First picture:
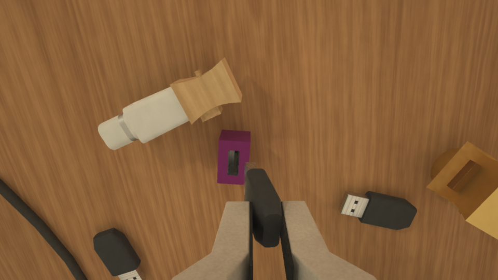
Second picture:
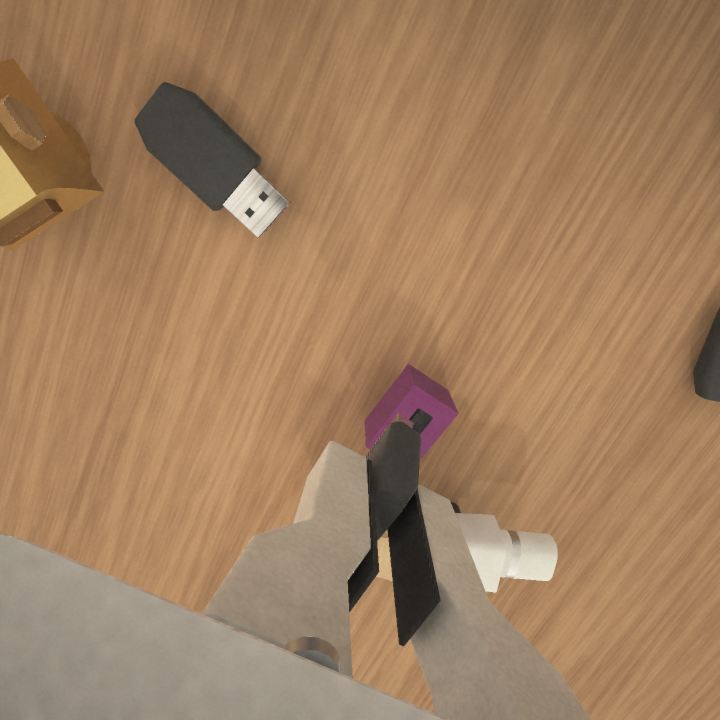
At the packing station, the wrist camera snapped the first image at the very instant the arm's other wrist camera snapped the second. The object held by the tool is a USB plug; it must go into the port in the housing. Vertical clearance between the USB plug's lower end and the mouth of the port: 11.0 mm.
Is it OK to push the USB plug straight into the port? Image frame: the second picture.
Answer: Not yet. Swing the USB plug's tail end 7° right and 8° away from the camera, pivoting on its tip. Move the USB plug 5.2 mm right and 5.3 mm away from the camera. Then push it straight in.

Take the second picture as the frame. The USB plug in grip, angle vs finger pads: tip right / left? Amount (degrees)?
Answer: 11° right

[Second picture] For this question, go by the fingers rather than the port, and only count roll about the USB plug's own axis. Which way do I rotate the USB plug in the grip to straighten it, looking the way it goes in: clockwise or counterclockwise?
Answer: counterclockwise

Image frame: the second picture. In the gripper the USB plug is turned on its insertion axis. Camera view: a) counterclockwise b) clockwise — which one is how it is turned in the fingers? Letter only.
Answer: b
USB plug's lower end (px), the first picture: (249, 174)
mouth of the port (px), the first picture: (233, 163)
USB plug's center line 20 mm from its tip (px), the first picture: (259, 199)
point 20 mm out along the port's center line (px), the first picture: (230, 183)
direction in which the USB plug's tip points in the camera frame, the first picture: [-0.18, -0.33, 0.93]
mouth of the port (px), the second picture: (411, 430)
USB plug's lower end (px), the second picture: (391, 435)
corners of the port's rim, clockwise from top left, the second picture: (418, 407), (433, 417), (405, 452), (389, 443)
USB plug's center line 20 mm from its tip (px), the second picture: (384, 472)
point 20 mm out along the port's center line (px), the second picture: (421, 470)
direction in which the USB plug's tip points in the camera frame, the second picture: [0.16, -0.23, 0.96]
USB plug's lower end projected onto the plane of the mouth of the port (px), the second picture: (388, 416)
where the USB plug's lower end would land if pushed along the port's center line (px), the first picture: (249, 164)
